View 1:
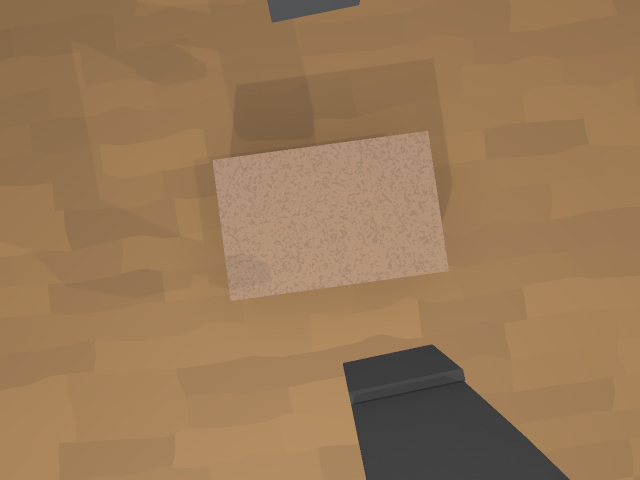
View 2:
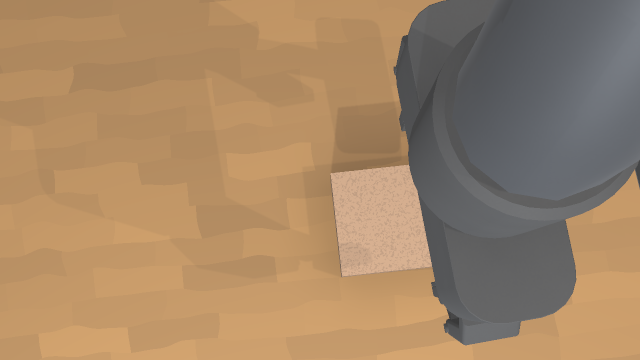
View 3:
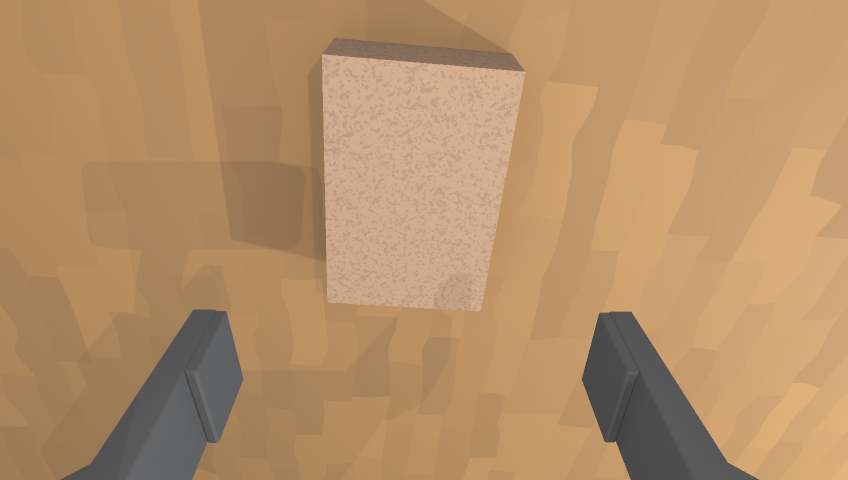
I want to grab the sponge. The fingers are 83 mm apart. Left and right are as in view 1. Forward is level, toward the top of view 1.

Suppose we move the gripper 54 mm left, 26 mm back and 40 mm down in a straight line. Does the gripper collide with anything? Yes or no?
No
